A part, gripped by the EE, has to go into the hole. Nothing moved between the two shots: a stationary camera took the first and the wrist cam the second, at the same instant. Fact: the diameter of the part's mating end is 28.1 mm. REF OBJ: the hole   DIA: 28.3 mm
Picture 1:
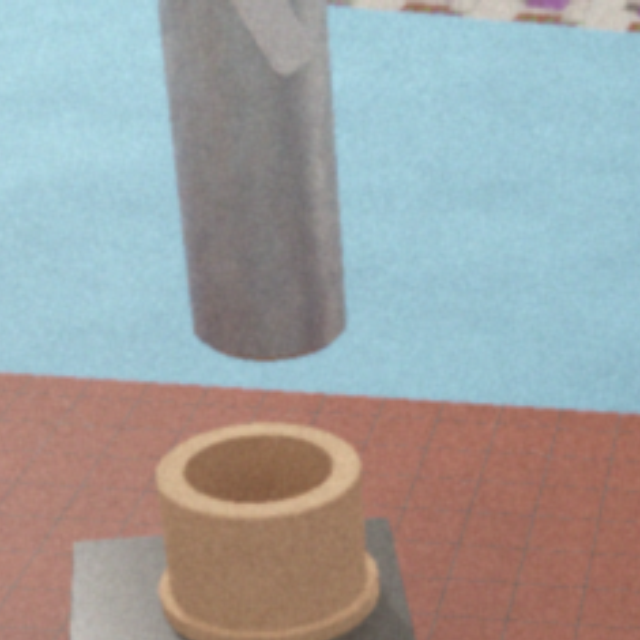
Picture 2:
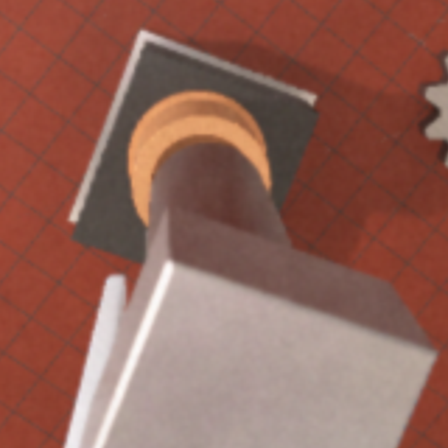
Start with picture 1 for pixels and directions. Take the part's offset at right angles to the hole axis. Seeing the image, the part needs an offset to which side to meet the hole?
The left
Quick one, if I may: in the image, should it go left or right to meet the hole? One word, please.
left
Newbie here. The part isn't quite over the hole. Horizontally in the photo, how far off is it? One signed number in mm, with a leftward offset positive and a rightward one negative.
-4 mm
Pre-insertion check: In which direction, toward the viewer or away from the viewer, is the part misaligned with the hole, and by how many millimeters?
Away from the viewer, 2 mm
